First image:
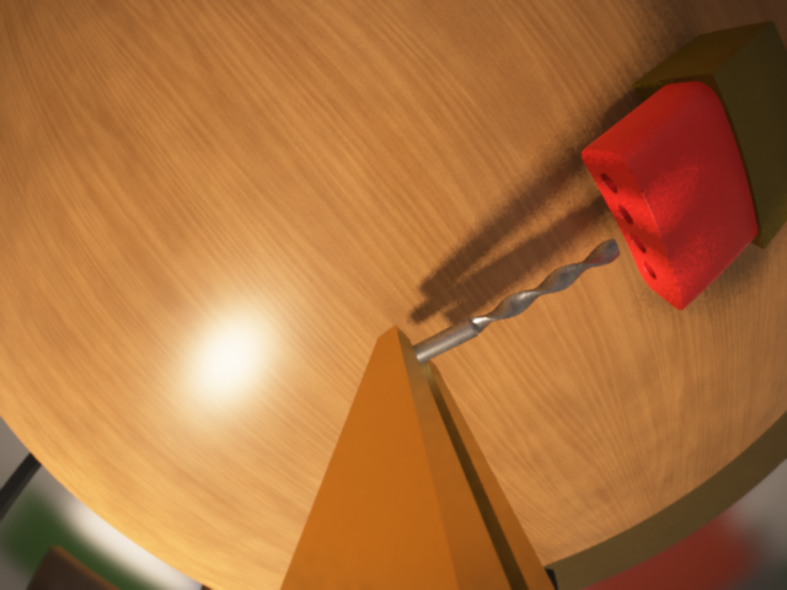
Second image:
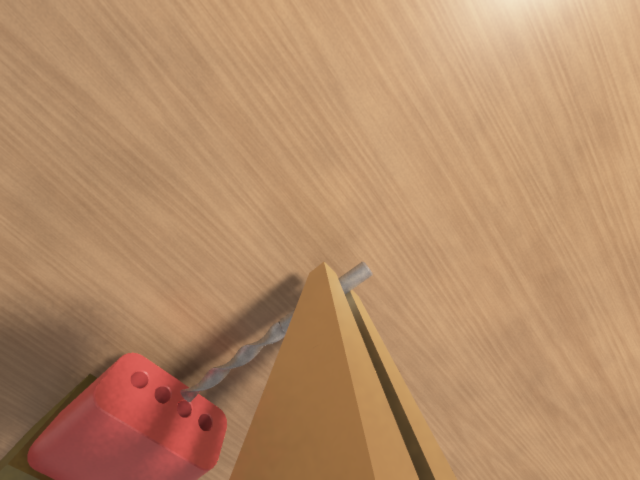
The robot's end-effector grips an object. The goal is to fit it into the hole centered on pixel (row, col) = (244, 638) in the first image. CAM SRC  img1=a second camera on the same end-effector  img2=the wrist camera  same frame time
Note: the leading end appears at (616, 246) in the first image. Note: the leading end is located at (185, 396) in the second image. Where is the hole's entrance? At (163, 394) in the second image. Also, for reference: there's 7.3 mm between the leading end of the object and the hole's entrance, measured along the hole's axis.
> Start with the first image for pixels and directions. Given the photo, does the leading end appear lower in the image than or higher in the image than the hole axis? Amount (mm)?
higher, 3.2 mm
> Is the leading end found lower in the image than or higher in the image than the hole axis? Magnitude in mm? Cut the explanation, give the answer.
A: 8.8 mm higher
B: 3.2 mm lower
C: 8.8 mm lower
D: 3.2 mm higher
D
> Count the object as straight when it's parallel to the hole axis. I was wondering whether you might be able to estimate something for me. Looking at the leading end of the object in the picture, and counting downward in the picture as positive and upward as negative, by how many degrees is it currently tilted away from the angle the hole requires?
+8°
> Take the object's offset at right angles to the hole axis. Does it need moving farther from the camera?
Yes.
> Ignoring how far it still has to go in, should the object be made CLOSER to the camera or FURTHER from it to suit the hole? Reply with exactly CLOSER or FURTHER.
FURTHER
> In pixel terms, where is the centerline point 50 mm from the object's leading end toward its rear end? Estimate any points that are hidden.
(457, 334)
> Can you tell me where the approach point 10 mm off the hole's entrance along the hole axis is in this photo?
(612, 265)
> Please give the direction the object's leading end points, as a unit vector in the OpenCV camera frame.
[0.81, -0.47, -0.36]
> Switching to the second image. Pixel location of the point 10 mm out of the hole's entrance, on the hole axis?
(181, 379)
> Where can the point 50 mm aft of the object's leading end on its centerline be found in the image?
(296, 318)
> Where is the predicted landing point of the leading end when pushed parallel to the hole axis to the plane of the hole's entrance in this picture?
(172, 406)
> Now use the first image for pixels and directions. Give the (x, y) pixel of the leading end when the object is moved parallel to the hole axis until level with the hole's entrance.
(635, 230)
